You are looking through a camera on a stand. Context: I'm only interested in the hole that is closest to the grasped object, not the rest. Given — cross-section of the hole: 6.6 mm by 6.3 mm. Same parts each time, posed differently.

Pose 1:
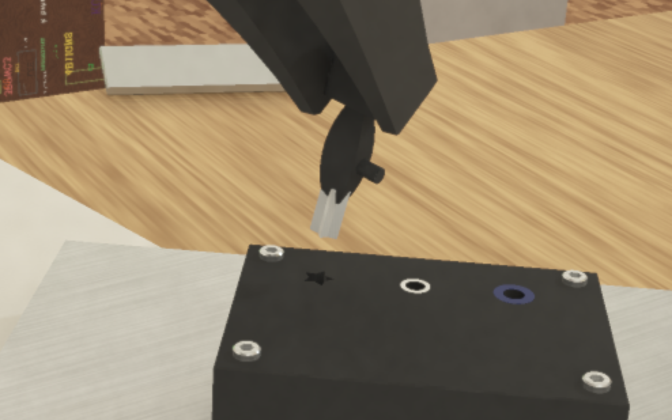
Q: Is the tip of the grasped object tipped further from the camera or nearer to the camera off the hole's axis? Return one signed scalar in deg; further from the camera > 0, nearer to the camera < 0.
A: 0.1
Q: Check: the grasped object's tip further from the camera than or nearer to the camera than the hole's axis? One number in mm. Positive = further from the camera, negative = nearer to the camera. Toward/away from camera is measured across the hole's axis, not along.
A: 1.2
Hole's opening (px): (317,277)

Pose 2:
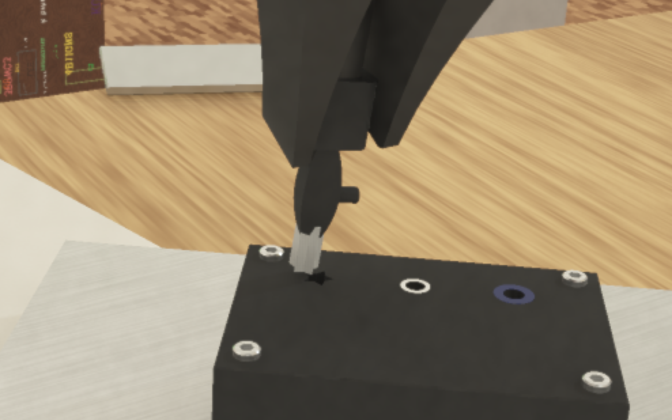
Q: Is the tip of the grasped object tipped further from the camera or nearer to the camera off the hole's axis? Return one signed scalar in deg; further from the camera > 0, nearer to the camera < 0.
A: 2.0
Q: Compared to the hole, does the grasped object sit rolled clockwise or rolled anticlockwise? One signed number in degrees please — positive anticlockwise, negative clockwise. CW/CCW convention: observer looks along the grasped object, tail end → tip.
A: 21.5
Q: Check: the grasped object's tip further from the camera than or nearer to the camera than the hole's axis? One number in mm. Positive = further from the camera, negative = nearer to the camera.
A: 0.8
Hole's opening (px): (317,277)

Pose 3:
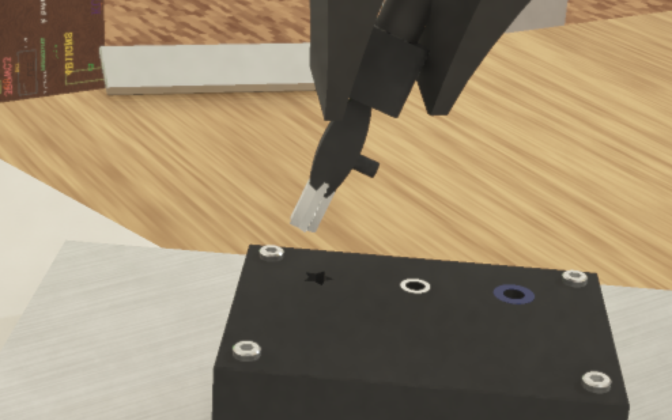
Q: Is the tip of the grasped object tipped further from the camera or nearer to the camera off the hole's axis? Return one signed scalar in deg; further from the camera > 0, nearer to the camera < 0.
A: -9.3
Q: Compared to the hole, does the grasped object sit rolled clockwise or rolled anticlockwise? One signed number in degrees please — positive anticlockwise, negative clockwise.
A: 2.3
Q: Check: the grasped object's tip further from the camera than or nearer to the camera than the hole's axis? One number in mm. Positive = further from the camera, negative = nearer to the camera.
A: -0.8
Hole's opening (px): (317,277)

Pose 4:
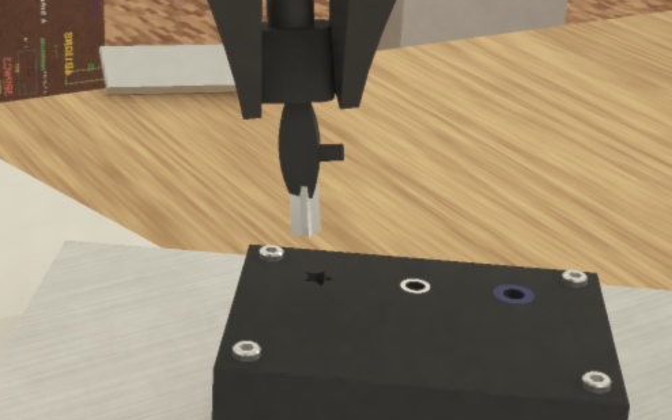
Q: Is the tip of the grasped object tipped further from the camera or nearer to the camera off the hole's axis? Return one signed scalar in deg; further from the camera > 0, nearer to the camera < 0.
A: -2.4
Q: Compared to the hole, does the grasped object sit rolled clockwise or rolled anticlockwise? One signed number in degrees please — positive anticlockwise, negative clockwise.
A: 0.1
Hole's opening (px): (317,277)

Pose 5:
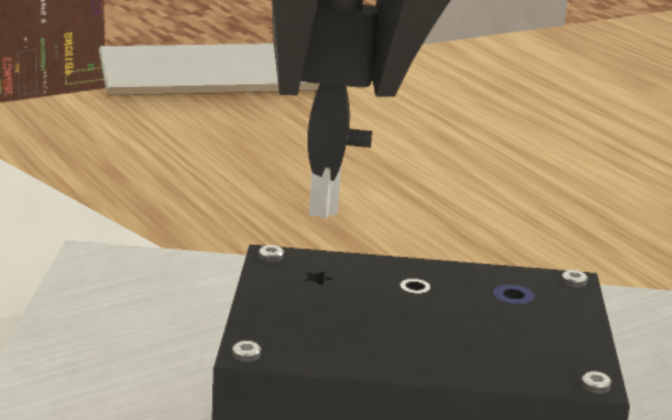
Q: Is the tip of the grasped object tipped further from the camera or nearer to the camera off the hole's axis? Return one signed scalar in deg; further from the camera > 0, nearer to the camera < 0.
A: -1.2
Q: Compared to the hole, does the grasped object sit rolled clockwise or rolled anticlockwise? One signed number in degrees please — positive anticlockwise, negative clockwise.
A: -1.2
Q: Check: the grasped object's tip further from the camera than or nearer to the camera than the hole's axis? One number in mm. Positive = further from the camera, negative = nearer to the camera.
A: 2.1
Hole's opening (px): (317,277)

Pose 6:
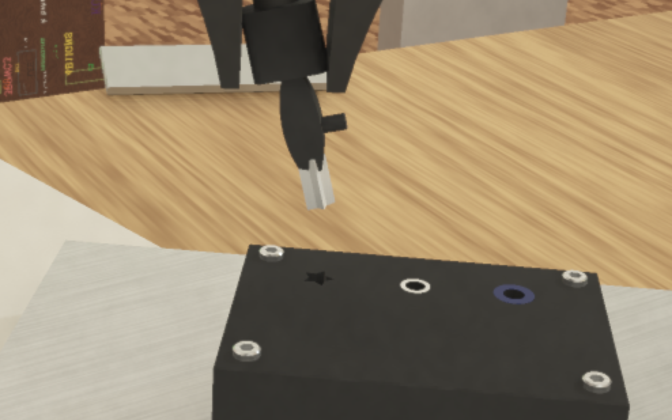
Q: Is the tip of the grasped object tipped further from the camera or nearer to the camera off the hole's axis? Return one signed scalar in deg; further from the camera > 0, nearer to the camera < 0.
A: -1.9
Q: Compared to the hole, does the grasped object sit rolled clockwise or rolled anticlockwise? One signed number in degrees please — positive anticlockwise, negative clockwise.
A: 1.6
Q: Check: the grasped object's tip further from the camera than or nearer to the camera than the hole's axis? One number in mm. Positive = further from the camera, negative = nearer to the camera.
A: 6.1
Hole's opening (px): (317,277)

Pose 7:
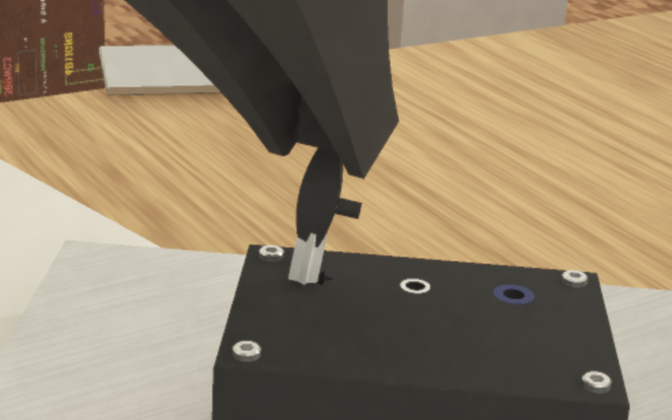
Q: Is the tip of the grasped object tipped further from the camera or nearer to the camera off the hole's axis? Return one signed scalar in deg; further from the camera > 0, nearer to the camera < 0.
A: -7.5
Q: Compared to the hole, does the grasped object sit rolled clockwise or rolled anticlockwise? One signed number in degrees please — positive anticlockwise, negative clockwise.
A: -4.4
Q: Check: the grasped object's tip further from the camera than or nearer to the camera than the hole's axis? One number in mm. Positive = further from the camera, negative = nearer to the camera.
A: -2.5
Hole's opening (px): (317,277)

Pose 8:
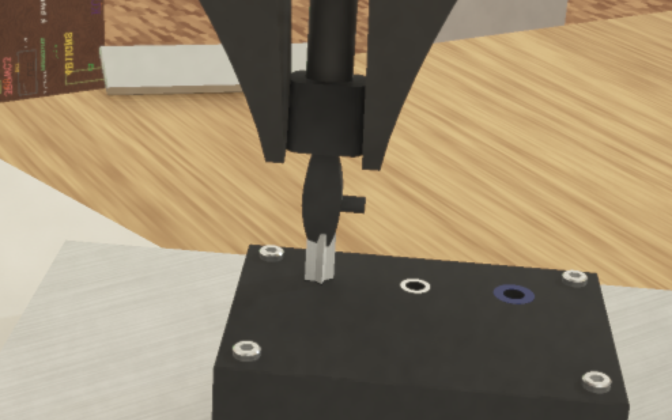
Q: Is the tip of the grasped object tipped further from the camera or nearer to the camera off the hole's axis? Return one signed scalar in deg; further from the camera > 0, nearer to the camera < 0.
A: 0.0
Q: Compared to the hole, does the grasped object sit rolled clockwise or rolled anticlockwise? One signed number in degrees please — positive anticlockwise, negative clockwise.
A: 0.0
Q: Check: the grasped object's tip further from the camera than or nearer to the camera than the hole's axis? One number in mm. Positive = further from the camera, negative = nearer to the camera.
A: 0.0
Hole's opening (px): (317,277)
